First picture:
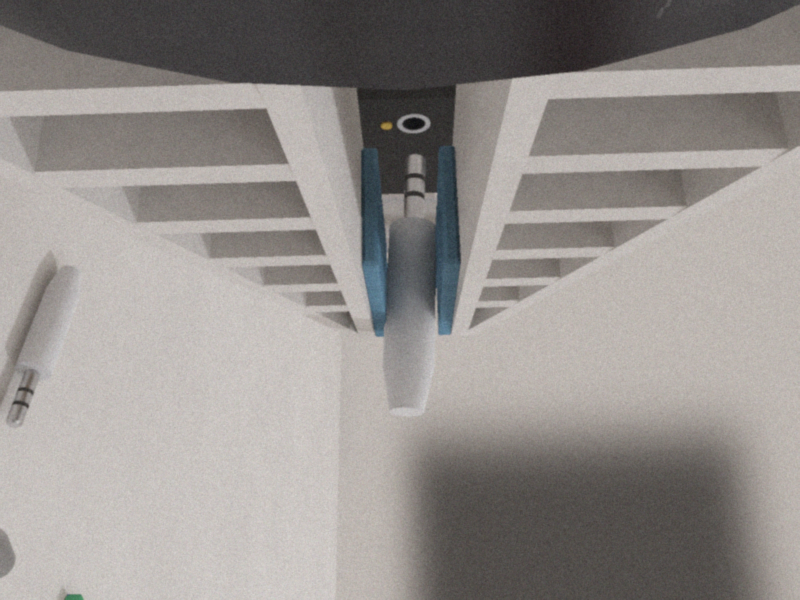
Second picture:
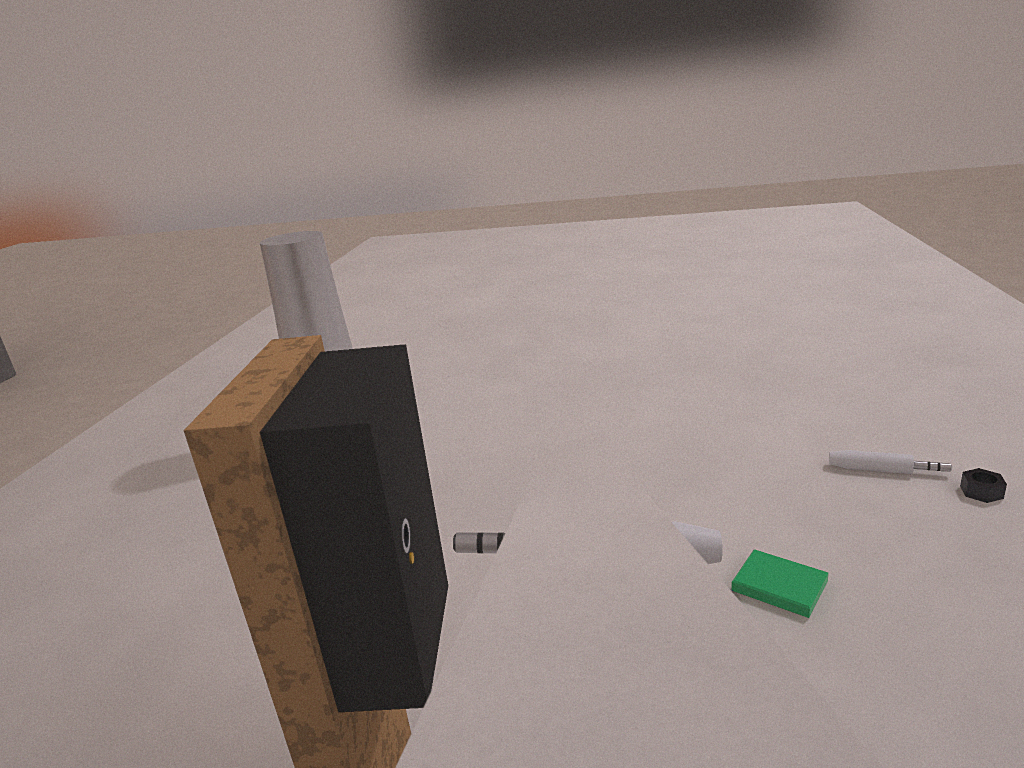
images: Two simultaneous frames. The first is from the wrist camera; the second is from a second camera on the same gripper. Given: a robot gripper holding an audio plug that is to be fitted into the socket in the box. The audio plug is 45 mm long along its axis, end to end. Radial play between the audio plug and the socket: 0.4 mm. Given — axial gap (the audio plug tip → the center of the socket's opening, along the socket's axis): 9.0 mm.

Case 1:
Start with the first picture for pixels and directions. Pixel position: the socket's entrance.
[413, 123]
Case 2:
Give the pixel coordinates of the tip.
[415, 157]
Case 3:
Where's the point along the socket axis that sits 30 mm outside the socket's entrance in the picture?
[418, 276]
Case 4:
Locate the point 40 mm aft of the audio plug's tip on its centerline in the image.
[407, 379]
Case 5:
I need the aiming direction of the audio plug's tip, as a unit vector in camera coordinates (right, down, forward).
[0.04, -0.92, 0.39]
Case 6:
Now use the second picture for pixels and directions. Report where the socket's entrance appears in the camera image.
[406, 535]
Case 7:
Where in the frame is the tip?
[454, 542]
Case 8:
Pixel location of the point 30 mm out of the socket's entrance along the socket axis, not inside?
[573, 523]
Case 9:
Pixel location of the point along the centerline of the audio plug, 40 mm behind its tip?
[688, 545]
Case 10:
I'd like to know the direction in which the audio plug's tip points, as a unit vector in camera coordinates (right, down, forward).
[-1.00, 0.01, 0.09]
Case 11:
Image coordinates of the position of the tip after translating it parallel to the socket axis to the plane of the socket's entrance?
[402, 546]
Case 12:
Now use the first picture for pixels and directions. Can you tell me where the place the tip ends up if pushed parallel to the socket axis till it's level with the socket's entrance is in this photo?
[414, 113]
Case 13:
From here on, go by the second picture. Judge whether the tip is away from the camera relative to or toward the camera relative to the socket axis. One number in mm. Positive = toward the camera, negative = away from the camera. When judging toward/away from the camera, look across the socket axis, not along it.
2.6
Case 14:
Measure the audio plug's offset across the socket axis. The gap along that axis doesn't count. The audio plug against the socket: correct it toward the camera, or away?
away
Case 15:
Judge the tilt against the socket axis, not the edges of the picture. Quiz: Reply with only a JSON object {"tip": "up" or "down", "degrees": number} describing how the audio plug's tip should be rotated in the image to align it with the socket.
{"tip": "down", "degrees": 5}
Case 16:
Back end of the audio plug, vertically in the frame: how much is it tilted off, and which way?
5°, down
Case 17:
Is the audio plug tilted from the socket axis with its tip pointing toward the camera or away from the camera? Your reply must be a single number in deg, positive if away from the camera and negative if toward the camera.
1
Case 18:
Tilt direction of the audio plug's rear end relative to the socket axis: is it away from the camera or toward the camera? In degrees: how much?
toward, 1 degree
